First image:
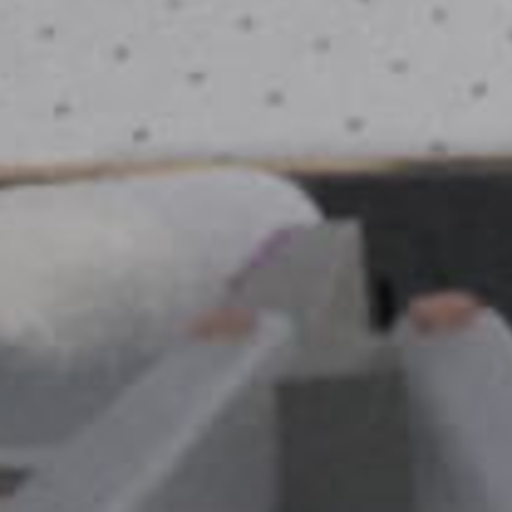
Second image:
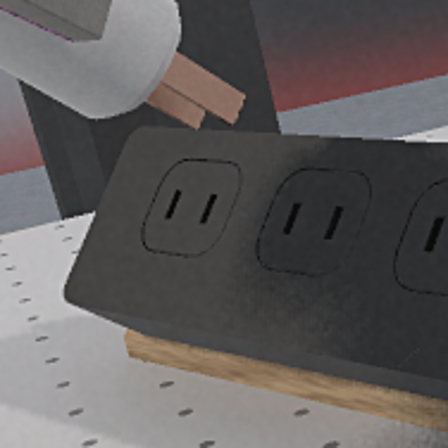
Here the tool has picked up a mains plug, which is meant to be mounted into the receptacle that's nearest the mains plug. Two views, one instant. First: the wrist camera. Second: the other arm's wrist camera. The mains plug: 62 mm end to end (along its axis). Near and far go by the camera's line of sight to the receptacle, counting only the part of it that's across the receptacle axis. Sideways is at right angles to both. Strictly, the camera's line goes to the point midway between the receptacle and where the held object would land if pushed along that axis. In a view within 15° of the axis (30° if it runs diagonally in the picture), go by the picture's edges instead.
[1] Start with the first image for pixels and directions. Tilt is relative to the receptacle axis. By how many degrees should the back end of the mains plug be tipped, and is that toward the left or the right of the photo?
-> 8°, toward the right.
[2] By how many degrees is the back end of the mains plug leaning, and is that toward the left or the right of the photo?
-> 8°, toward the left.
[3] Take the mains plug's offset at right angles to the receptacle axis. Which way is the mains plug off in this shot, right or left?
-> It's off to the left.
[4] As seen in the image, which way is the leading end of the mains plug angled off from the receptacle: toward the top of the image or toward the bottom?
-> bottom
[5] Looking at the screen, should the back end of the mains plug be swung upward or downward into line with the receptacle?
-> downward
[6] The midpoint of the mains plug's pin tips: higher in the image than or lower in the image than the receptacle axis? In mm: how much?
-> 10.3 mm higher
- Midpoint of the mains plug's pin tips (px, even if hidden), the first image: (275, 257)
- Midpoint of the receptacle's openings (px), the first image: (343, 303)
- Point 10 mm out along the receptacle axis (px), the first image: (332, 314)
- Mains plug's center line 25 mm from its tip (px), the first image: (201, 278)
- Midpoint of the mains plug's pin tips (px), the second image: (220, 114)
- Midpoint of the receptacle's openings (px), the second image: (312, 220)
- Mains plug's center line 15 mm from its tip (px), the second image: (152, 72)
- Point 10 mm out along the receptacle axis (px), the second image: (276, 199)
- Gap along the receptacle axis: 25.4 mm
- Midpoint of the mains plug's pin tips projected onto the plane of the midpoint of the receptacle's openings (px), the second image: (314, 173)
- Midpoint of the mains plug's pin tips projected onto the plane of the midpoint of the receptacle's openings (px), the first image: (309, 235)
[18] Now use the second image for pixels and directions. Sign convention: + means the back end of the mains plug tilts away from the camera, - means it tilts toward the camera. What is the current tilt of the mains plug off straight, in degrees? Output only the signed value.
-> +8
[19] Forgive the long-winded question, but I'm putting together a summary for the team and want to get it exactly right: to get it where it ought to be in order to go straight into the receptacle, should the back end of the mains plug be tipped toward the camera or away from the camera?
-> Toward
